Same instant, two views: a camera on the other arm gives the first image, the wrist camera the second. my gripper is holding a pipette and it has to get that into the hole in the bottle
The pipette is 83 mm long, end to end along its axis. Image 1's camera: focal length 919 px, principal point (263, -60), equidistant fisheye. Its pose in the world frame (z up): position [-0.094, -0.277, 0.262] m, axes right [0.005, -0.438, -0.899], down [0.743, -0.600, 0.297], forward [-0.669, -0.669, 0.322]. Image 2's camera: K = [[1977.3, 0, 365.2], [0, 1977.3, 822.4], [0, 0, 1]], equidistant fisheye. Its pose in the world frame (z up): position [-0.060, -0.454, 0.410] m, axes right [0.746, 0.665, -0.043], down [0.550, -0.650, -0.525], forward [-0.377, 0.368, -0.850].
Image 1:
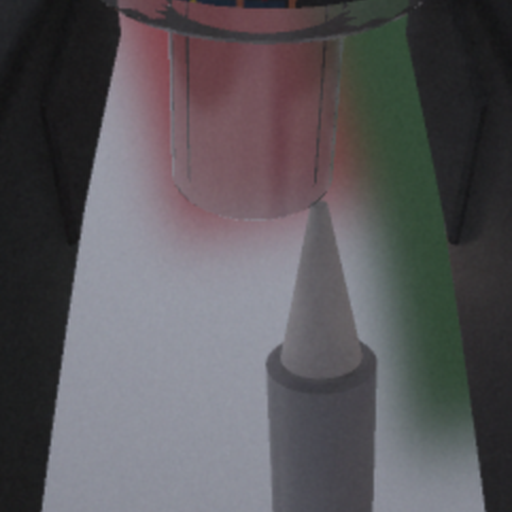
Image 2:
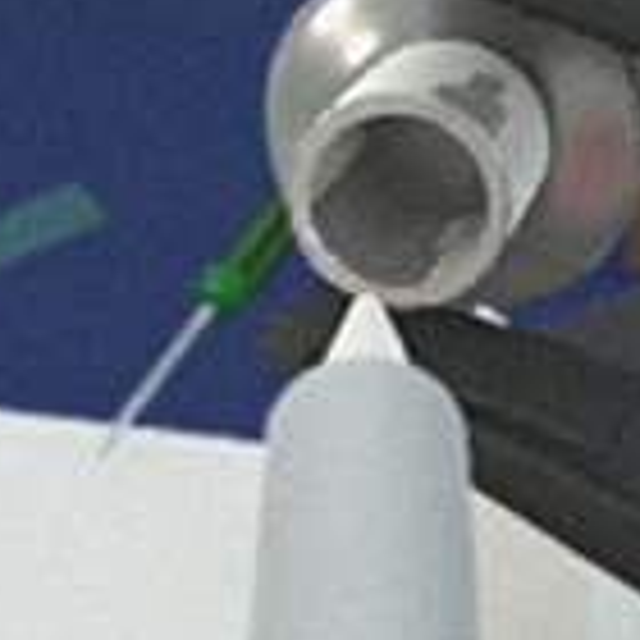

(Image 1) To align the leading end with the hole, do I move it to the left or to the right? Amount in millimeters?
left, 8.0 mm
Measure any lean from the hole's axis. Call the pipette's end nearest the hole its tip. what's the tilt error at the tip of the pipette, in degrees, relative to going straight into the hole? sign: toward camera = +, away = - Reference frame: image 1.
-13°
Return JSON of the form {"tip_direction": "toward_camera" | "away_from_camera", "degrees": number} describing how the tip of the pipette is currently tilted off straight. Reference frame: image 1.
{"tip_direction": "away_from_camera", "degrees": 13}
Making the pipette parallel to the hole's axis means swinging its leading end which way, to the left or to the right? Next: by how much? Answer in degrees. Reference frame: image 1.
right, 4 deg
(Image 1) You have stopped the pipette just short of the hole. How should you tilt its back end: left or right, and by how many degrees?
Left, 4°
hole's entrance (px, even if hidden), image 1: (252, 172)
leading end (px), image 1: (319, 204)
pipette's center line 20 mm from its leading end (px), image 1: (321, 343)
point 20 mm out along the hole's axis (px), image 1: (248, 295)
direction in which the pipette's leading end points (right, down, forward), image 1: [-0.04, -0.99, -0.14]
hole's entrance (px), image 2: (397, 201)
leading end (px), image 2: (367, 306)
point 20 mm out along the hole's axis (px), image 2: (342, 272)
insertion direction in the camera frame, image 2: [0.21, -0.54, 0.82]
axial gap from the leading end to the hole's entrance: 4.1 mm
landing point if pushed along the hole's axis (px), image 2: (378, 291)
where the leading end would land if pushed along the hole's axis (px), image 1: (321, 176)
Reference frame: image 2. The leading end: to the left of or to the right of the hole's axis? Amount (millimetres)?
left, 1.6 mm
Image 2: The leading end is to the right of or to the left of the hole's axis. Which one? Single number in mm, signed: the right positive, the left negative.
-1.6
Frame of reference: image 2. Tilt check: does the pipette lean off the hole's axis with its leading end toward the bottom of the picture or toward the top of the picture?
up
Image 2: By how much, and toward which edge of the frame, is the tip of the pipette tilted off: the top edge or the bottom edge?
7° toward the top edge
